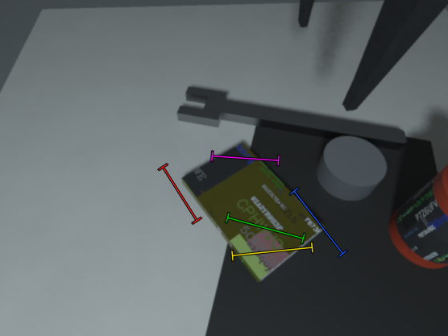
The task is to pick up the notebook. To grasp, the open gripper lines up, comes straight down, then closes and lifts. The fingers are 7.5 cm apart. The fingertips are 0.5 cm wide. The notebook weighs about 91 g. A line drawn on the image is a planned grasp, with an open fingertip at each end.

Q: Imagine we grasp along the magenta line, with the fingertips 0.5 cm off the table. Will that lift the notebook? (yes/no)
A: no
